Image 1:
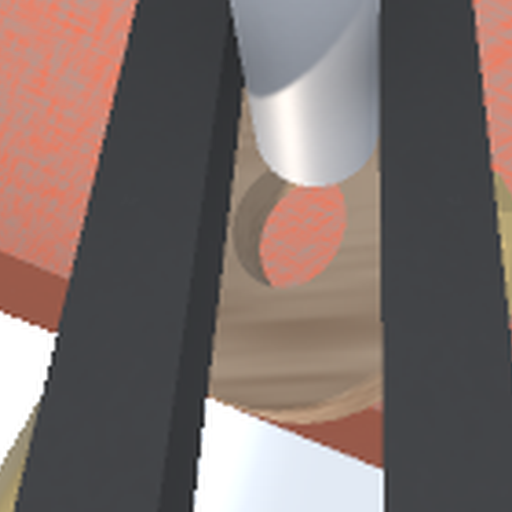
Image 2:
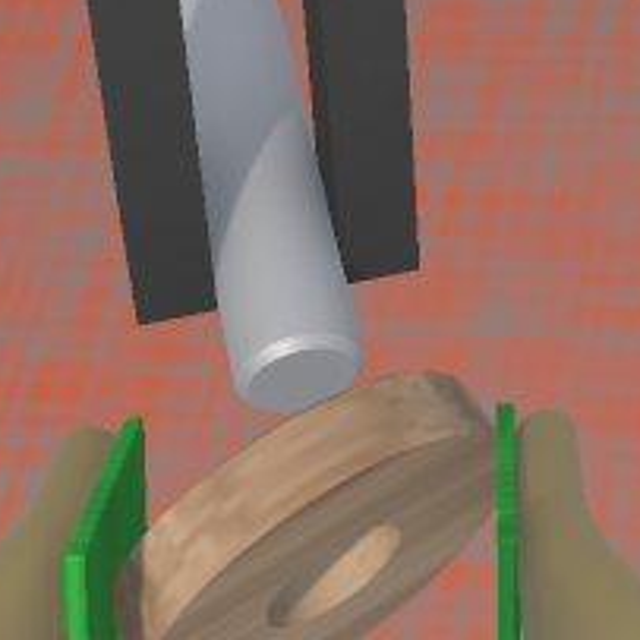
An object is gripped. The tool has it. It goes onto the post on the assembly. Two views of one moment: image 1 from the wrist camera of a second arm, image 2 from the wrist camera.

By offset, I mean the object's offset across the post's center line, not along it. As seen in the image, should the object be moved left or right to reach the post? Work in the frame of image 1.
Right
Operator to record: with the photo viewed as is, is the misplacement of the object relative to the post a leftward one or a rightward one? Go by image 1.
Leftward
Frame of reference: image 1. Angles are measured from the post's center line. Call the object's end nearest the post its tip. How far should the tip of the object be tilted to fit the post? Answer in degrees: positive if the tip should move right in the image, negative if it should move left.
+20°
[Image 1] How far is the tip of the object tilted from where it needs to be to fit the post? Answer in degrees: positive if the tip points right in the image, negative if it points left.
-20°
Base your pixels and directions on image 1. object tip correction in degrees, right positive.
20
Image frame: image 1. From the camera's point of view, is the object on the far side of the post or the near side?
The near side
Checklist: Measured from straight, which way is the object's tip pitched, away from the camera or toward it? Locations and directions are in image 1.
The tip is pitched 3° toward the camera.
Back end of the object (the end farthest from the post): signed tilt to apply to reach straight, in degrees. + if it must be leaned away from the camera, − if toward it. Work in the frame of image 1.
-3°
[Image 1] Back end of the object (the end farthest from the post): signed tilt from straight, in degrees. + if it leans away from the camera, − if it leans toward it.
3°
